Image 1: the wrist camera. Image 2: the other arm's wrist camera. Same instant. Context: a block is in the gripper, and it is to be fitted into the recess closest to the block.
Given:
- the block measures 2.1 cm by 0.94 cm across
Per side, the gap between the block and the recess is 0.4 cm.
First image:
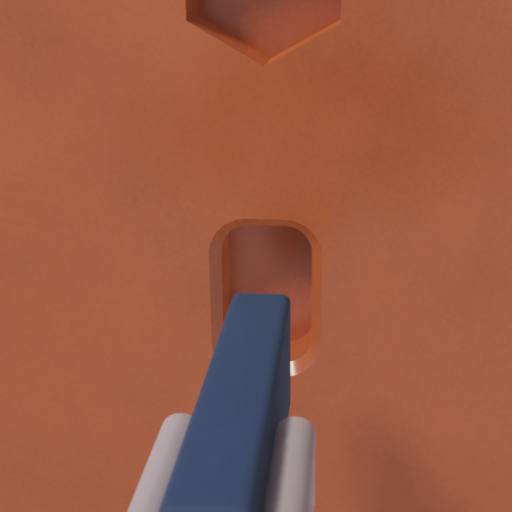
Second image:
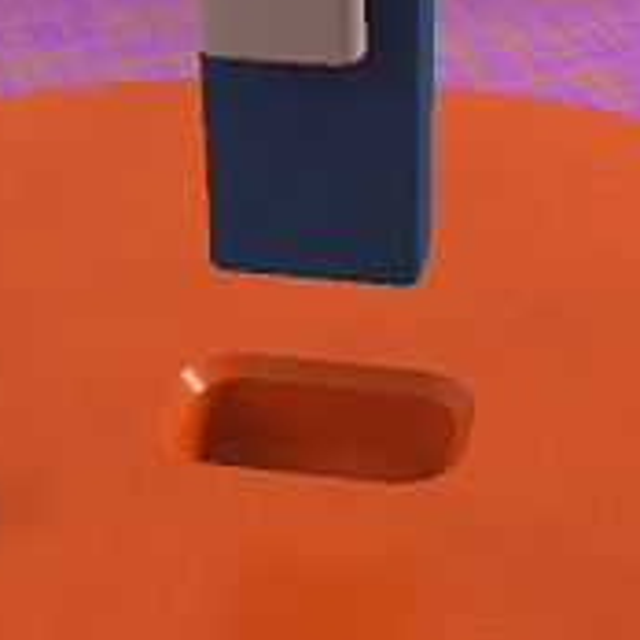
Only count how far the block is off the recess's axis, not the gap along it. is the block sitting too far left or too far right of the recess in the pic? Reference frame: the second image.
too far right

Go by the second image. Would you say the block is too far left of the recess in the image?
No

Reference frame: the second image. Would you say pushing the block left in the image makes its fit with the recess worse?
No

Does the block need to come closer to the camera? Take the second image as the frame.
No.
